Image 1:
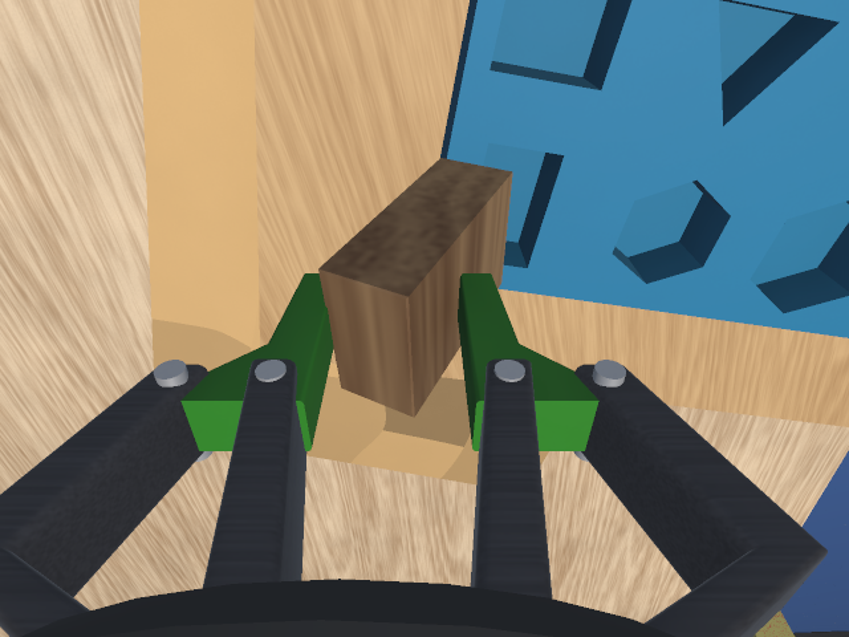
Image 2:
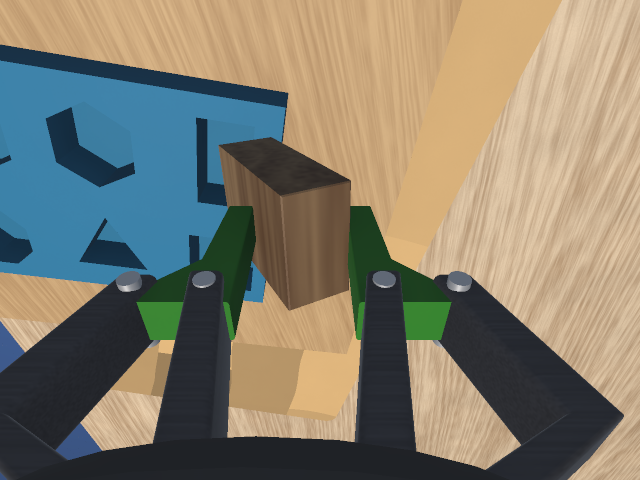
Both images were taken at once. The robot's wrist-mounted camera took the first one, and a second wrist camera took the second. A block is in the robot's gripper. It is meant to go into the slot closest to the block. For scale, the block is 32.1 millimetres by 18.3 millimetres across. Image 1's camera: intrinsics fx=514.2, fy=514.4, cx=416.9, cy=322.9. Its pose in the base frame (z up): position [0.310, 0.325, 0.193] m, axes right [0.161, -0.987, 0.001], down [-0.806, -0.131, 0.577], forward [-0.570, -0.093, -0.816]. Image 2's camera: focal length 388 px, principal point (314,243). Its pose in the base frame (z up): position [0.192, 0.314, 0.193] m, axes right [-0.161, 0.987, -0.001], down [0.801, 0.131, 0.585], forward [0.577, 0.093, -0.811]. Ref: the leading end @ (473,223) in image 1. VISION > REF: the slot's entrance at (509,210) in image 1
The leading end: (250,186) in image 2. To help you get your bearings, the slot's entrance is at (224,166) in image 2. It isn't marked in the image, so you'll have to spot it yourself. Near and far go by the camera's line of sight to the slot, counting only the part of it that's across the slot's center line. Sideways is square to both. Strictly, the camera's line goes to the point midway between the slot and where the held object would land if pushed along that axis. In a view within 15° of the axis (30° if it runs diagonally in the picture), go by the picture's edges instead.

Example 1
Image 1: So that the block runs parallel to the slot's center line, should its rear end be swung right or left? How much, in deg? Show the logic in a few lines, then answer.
Leading end at (473,223)
50 mm back along its center line: (372,346)
If it were straight, that would be at (498,341)
The difference has a component of 126.3 px left
At about 5.31 px/mm, that's 126.3 / 5.31 = 23.8 mm
Its rear end leans asin(23.8 / 50) = 28° that way, so its leading end points right
Answer: Right, 28°
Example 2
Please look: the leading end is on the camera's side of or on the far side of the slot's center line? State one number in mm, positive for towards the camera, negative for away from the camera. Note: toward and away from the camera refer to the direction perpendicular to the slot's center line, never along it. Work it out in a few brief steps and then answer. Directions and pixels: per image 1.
Image 1: leading end at (473,223), slot at (509,210)
Image 2: leading end at (250,186), slot at (224,166)
Let g be the gap along the axis, d the offset away from image 1's camera, and s the offset to the right in image 1
s ≈ -10.0 mm
In image 1 it looks -0.4 mm out along the axis: 0.42 g + 0.9 d + 0.07 s = -0.4
In image 2 it looks 2.3 mm out along the axis: 0.46 g - 0.59 d + 0.66 s = 2.3
Solving: g = 12.4 mm, d = -5.4 mm
Answer: 5.4
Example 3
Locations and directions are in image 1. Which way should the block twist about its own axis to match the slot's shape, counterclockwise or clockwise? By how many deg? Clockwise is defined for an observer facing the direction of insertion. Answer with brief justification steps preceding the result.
Across its leading end, its midline runs from (441,215) to (507,231)
Matched to the slot, that would run from (441,210) to (506,236)
So it's rolled about 9° counterclockwise
Answer: Clockwise, 9°
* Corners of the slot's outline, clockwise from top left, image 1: (488,142), (564,155), (527,268), (461,258)
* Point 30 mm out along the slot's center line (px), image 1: (528,261)
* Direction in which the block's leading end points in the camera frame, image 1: [0.46, -0.60, 0.65]
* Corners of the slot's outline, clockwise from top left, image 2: (196,117), (254,126), (248,209), (197,202)
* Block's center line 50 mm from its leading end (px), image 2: (317,247)
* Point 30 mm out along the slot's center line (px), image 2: (206,207)
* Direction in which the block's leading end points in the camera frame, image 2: [-0.46, -0.42, 0.78]
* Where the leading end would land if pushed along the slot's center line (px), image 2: (254,171)
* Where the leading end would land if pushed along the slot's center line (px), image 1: (469,204)
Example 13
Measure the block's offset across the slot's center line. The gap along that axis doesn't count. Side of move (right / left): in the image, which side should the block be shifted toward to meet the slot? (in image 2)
Left
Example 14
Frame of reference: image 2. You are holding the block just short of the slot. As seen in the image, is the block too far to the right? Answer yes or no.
Yes
